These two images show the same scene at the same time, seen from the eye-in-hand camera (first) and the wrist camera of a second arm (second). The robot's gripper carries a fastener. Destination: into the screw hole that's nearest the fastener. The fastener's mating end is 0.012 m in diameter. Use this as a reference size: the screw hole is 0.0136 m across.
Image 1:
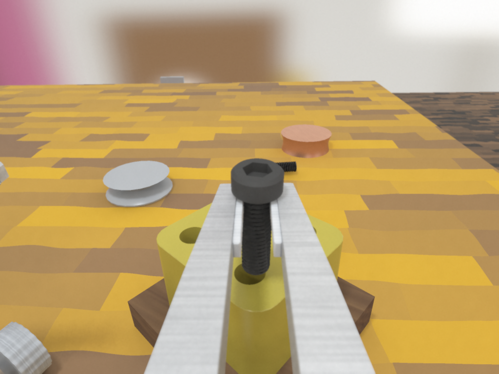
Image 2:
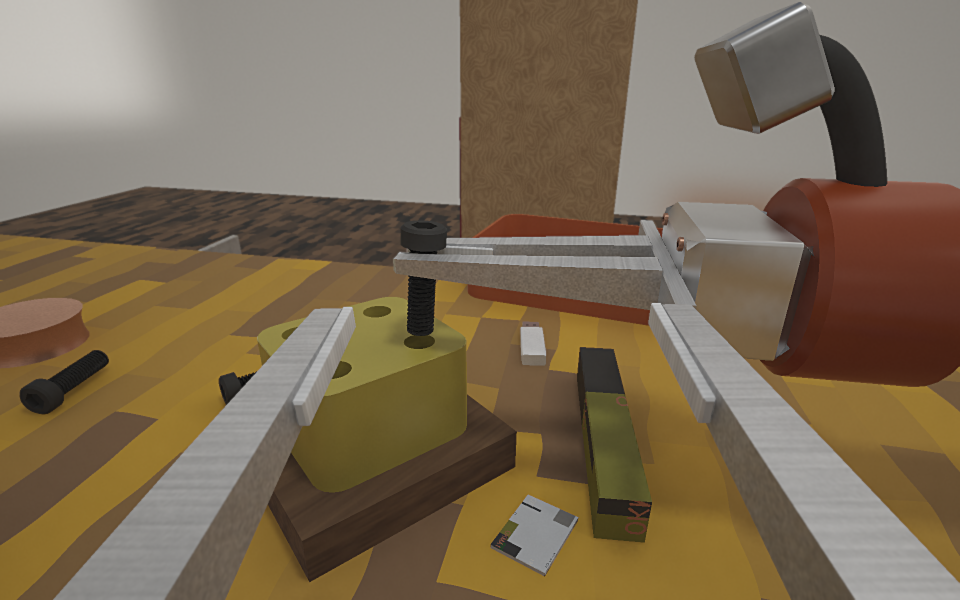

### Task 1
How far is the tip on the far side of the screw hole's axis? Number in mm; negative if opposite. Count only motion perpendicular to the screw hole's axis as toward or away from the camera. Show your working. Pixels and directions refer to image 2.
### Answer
Image 2: tip at (420, 330), screw hole at (419, 341)
Image 1: tip at (255, 265), screw hole at (249, 272)
Let g be the gap along the axis, d the offset away from image 2's camera, and s the offset to the right in image 2
s ≈ 0.5 mm
In image 2 it looks 4.8 mm out along the axis: 0.88 g + 0.47 d = 4.8
In image 1 it looks 2.6 mm across the axis (right is positive): 0.96 d + 0.26 s = 2.6
Solving: g = 4.1 mm, d = 2.6 mm
Answer: 2.6
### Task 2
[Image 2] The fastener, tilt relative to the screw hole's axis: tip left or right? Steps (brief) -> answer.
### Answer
Tip at (420, 330)
30 mm back along its center line: (422, 265)
If it were straight, that would be at (417, 265)
The difference has a component of 5.4 px right
At about 2.44 px/mm, that's 5.4 / 2.44 = 2.2 mm
Its tail end leans asin(2.2 / 30) = 4° that way, so its tip points left
Answer: left
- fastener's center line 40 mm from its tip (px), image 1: (257, 186)
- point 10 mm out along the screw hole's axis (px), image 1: (249, 254)
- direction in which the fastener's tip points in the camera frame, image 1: [0.00, 0.84, 0.54]
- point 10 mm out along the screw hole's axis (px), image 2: (418, 320)
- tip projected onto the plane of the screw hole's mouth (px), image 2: (420, 338)
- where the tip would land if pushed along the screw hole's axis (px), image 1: (255, 272)
